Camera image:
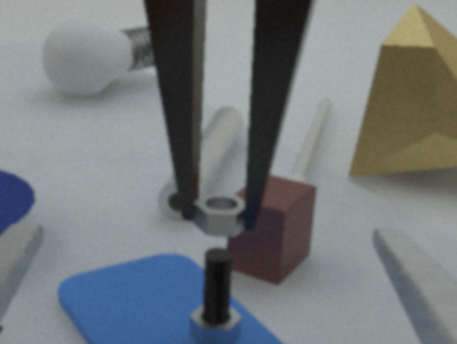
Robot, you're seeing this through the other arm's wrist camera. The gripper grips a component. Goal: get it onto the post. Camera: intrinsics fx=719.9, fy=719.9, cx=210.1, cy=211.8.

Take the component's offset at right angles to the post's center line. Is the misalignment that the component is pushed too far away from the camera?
Yes

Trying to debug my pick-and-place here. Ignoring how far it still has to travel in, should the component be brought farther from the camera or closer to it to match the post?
Closer
